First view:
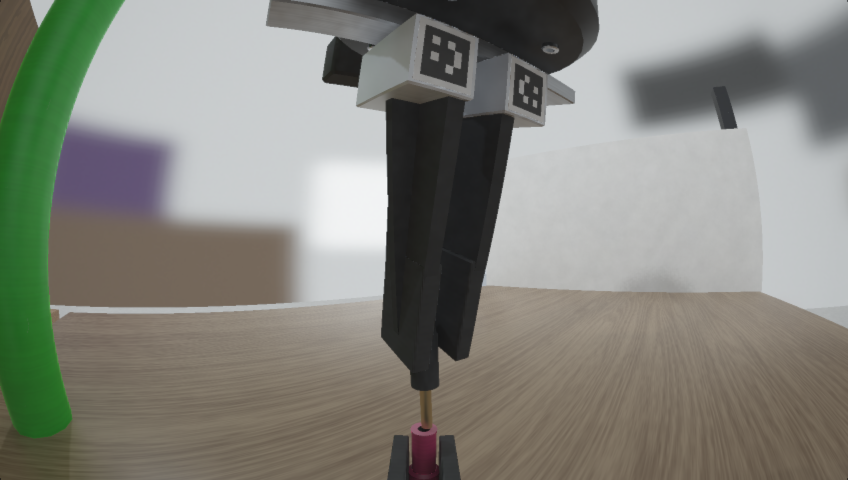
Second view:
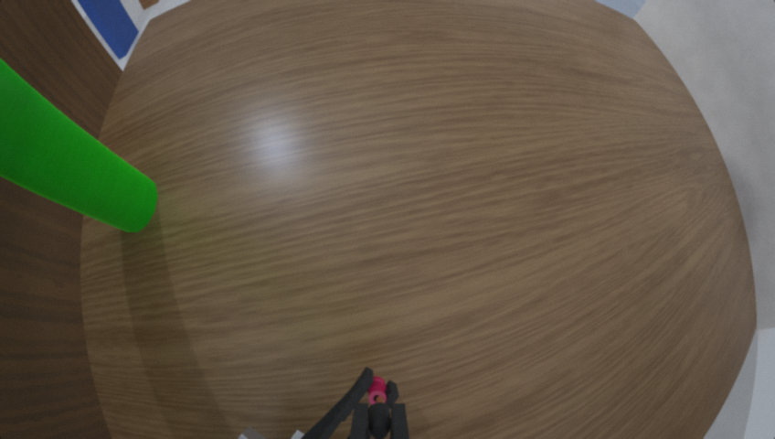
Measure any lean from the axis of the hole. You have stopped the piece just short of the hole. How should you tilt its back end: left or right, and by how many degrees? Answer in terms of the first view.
Right, 2°
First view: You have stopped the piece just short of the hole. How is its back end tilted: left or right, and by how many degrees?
Left, 2°
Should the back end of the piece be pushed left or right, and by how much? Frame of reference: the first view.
Right, 2°
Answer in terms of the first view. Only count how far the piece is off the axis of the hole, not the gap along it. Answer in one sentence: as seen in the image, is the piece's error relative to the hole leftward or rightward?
Its error is rightward.
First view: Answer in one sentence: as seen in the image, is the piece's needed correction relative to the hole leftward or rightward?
Its needed correction is leftward.
